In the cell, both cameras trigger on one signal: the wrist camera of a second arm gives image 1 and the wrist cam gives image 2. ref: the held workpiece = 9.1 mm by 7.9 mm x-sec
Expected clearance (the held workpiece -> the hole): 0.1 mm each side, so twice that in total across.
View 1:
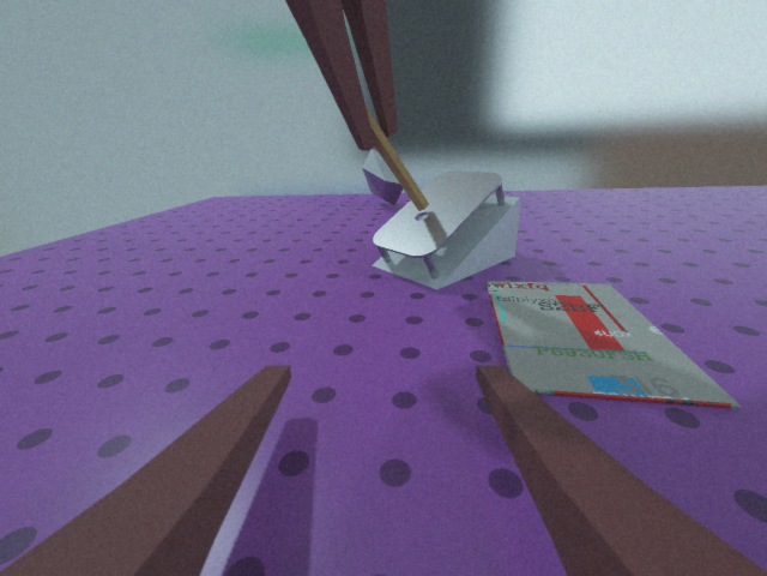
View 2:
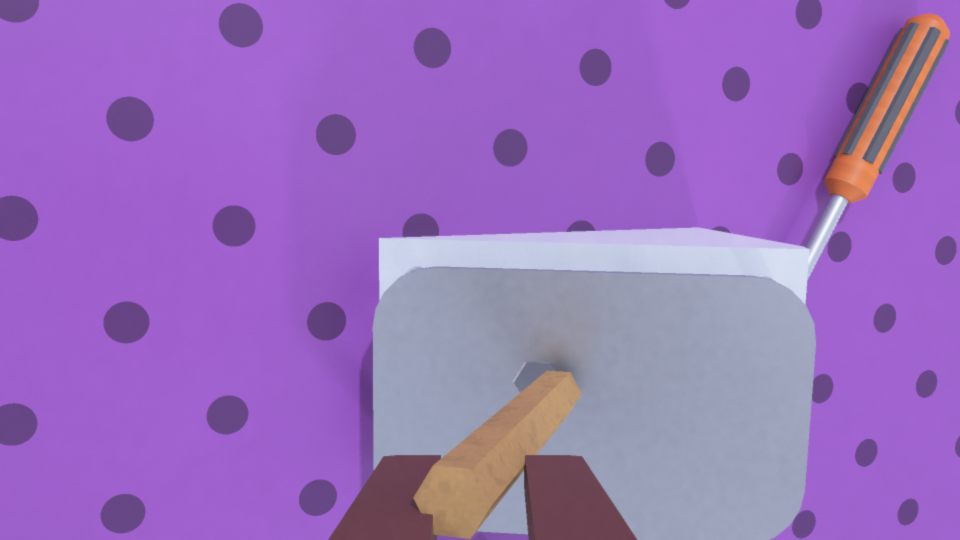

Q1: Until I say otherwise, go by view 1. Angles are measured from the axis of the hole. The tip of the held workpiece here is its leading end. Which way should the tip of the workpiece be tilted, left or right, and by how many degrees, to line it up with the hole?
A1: Left, 11 degrees
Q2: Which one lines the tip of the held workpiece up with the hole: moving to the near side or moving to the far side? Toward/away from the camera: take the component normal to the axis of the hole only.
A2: near side
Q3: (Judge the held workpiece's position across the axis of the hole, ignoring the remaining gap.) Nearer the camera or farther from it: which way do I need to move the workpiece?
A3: Nearer the camera.
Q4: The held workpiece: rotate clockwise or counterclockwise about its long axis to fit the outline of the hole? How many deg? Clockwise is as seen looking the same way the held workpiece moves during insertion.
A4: 1° clockwise
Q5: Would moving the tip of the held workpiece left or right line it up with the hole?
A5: left
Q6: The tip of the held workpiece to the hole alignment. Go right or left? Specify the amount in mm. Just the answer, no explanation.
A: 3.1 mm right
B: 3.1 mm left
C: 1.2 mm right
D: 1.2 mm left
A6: B
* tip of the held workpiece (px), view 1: (423,206)
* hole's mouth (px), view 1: (421,216)
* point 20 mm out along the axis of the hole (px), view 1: (411,189)
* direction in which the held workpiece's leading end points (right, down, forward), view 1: [0.55, 0.60, 0.58]
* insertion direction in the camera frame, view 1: [0.38, 0.69, 0.62]
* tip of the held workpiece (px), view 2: (558,391)
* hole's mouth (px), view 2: (537,383)
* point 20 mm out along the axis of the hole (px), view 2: (533,416)
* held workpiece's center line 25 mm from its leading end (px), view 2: (532,418)
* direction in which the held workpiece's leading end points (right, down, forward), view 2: [0.25, -0.03, 0.97]
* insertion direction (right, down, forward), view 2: [0.10, -0.15, 0.98]
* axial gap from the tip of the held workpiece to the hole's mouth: 4.9 mm
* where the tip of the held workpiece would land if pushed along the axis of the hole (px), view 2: (558,384)
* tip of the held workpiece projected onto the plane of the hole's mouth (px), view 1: (425,212)
